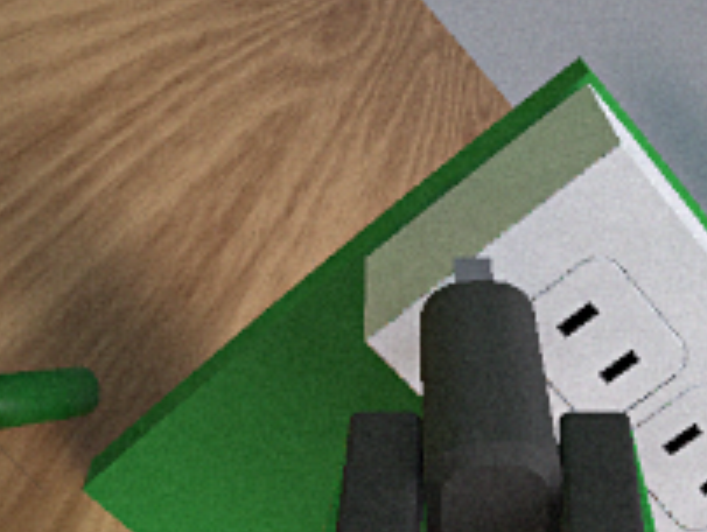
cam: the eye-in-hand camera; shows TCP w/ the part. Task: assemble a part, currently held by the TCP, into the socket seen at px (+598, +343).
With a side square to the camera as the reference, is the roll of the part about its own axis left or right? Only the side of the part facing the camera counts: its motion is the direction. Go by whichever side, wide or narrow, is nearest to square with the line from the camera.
right

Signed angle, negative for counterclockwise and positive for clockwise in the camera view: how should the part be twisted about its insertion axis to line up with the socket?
-39°

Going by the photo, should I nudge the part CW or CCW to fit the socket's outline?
Nudge it 39° CCW.

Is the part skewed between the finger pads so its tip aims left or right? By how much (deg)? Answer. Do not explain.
3 degrees left

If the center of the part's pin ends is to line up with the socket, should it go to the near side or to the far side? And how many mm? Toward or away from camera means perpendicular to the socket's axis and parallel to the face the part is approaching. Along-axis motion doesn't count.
17 mm to the far side

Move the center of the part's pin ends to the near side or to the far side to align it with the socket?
far side

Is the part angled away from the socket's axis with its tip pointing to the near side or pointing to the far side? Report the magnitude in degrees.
5 degrees to the near side

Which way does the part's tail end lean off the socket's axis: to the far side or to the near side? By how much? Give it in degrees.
5 degrees to the far side

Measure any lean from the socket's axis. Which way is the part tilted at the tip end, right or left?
Right

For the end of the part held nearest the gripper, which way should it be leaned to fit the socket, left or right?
right
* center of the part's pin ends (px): x=472, y=292
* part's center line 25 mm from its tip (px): x=479, y=373
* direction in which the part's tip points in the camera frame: [-0.06, -0.62, 0.78]
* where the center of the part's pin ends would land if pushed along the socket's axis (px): x=471, y=287
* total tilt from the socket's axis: 5 degrees
